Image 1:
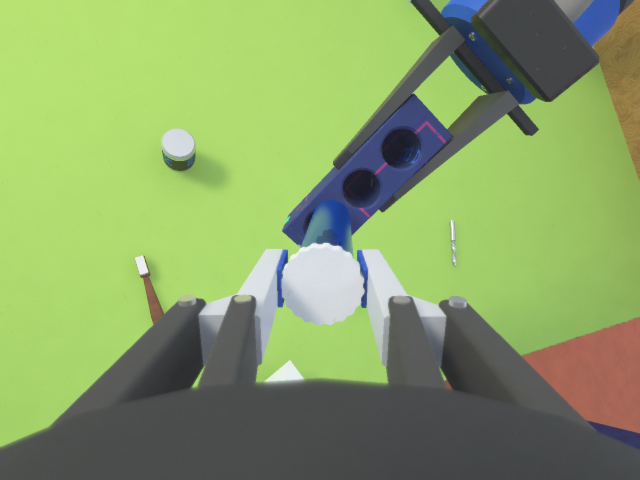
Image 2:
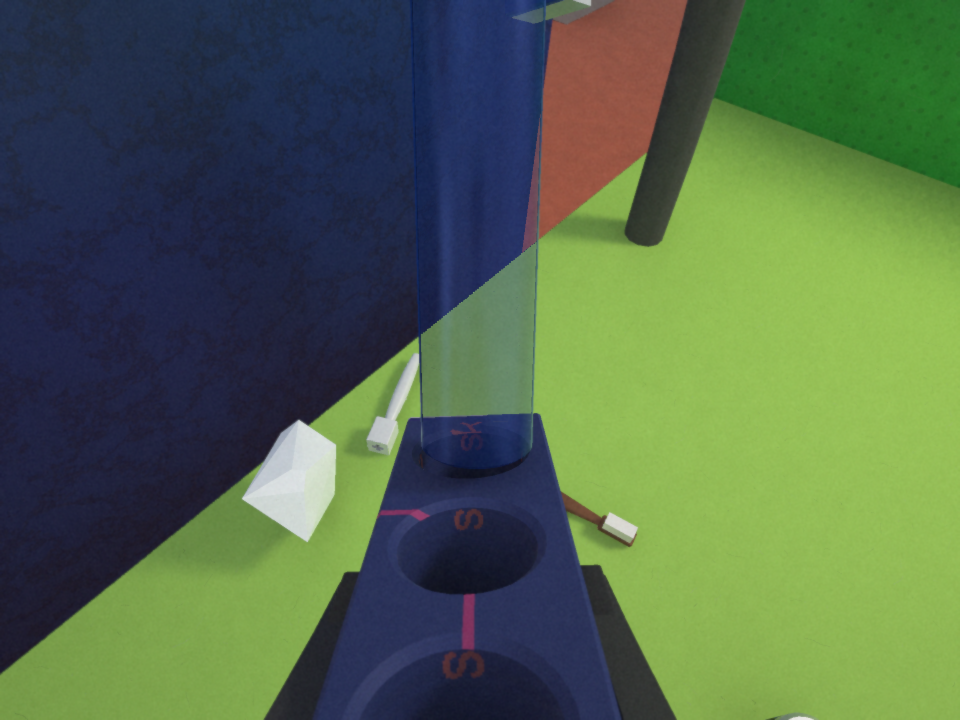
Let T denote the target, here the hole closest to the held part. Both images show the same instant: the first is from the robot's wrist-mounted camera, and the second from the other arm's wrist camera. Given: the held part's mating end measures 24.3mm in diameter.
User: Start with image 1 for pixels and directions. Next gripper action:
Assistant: Swing the held part's rear end 3° right, pivoting on its leading end. Shift the held part 4.8 mm left and 7.4 mm toward the bottom of the picture. Then guide it straight in.
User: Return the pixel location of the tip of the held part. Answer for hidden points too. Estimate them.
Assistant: (331, 218)
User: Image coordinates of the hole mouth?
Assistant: (324, 227)
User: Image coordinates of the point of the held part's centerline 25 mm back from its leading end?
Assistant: (330, 227)
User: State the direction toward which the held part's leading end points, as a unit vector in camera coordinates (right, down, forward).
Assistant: [0.06, -0.28, 0.96]
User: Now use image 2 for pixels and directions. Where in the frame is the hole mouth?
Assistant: (470, 449)
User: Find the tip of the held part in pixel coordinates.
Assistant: (476, 446)
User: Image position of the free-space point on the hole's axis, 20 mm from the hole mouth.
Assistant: (467, 369)
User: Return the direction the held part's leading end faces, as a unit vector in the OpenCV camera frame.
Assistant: [0.00, 0.97, 0.26]
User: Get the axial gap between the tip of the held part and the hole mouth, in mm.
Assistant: 4.9
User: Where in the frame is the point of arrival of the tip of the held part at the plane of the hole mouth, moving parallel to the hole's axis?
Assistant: (477, 466)
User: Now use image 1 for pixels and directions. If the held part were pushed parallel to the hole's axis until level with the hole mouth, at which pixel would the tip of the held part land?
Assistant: (331, 216)
